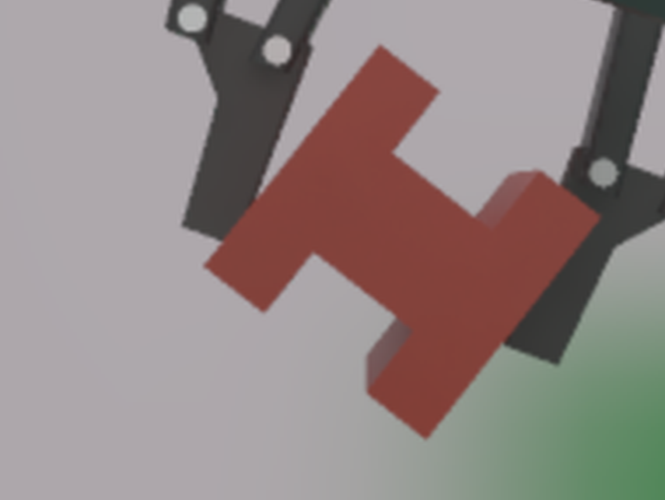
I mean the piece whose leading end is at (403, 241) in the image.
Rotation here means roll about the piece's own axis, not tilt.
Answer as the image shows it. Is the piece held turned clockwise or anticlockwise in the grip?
Clockwise
